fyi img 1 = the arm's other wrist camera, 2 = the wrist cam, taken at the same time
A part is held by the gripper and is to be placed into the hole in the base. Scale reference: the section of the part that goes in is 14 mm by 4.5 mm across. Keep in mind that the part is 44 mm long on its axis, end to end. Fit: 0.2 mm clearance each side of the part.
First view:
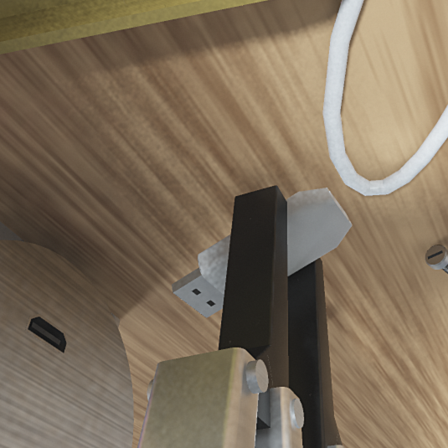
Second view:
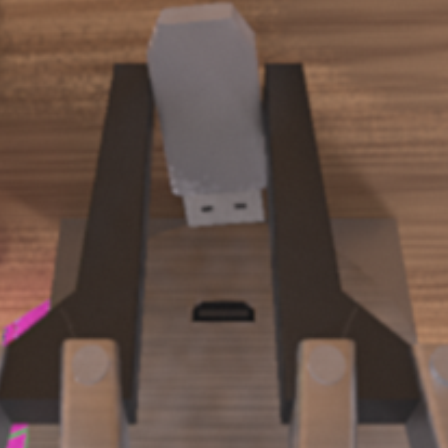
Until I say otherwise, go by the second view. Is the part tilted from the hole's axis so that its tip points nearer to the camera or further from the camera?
nearer
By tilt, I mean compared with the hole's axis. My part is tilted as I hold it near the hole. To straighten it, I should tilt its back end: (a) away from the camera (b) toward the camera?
b
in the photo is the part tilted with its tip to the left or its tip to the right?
right
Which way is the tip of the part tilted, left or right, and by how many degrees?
Right, 8 degrees
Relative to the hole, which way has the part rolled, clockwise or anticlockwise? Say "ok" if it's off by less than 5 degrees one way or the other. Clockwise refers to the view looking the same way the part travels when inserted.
ok
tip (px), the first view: (188, 299)
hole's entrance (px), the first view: (48, 333)
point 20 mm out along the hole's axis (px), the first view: (111, 319)
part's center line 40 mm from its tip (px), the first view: (324, 216)
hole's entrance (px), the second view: (223, 311)
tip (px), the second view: (226, 215)
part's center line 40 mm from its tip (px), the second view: (199, 35)
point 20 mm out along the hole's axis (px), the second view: (224, 273)
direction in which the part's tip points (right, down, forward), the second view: [0.12, 0.85, 0.51]
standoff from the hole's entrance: 42.6 mm
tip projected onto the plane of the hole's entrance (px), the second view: (223, 308)
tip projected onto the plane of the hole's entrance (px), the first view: (49, 330)
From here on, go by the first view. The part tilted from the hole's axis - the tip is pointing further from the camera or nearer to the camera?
nearer
